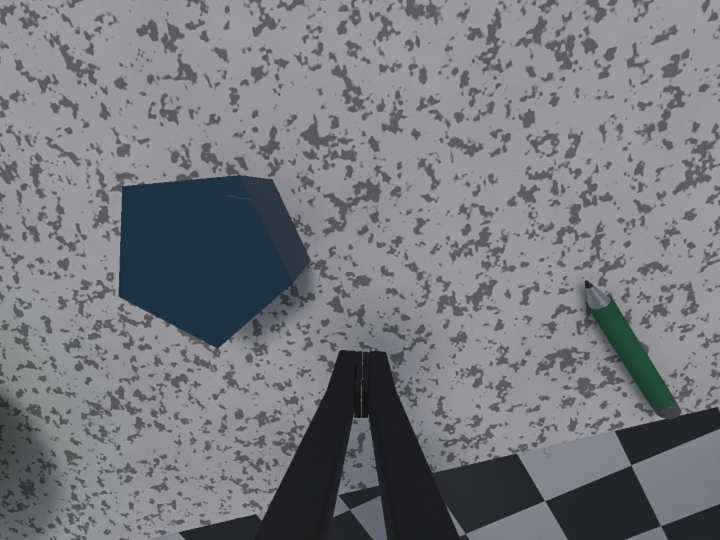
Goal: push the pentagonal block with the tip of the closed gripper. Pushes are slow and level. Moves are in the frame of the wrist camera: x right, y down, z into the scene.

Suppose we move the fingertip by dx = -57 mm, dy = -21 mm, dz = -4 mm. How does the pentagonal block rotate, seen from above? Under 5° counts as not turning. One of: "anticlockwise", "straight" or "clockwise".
clockwise

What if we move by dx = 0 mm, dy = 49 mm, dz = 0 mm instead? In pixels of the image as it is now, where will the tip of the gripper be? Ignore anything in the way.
(362, 477)

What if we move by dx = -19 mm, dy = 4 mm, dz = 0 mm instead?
(317, 371)

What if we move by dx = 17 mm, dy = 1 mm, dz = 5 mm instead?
(401, 362)

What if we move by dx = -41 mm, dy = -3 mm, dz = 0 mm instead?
(265, 354)

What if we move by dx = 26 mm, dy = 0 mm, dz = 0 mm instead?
(423, 362)

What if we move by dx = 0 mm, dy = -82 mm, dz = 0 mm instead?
(362, 169)
